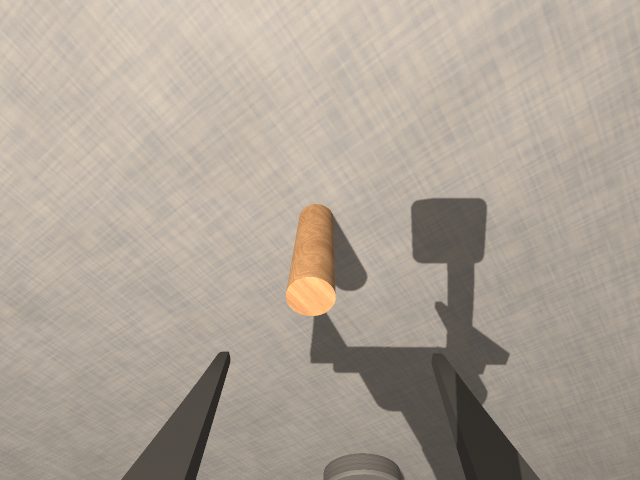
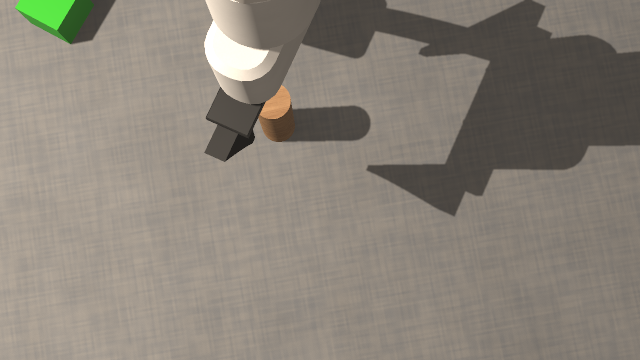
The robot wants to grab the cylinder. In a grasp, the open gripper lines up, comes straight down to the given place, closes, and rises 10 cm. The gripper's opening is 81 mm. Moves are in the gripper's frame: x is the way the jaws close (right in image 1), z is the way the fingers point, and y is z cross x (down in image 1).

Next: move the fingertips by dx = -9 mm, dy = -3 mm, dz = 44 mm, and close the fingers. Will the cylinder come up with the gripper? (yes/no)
yes

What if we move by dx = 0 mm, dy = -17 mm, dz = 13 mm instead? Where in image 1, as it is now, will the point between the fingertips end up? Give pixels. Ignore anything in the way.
(330, 300)

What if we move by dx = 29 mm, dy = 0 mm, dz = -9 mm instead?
(407, 375)
